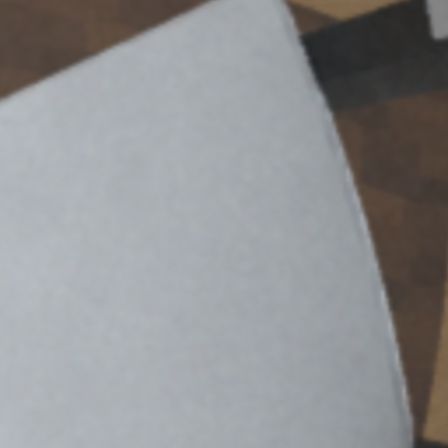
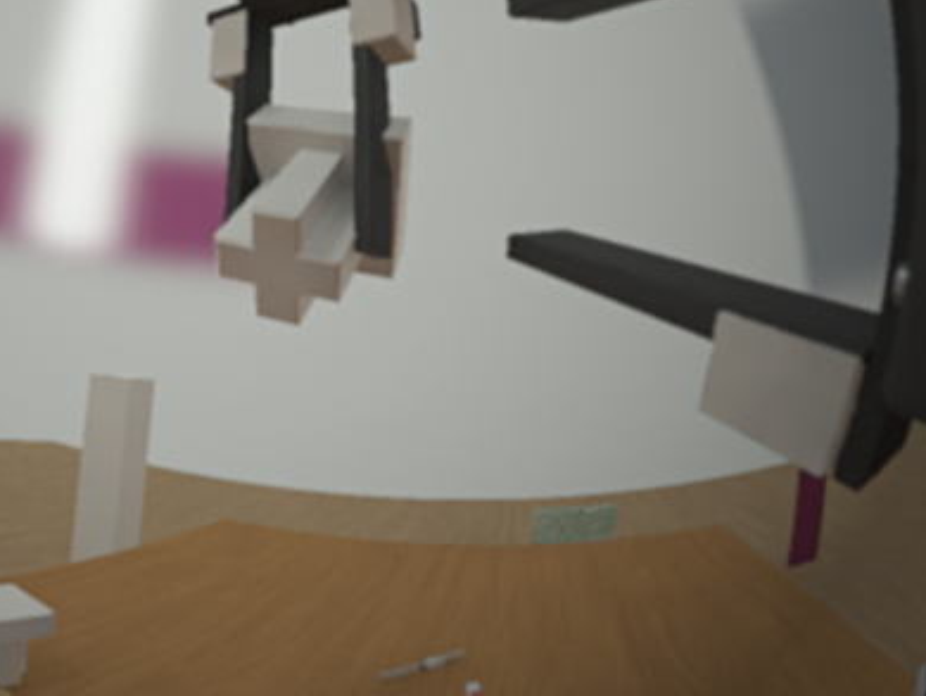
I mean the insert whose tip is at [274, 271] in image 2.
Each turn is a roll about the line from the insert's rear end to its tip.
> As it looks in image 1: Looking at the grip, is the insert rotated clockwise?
no
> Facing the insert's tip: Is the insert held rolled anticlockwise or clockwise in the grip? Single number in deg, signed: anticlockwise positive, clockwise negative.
-16.7
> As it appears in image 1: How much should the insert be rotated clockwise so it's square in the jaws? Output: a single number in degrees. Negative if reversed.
16.7
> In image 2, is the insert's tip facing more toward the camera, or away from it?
toward
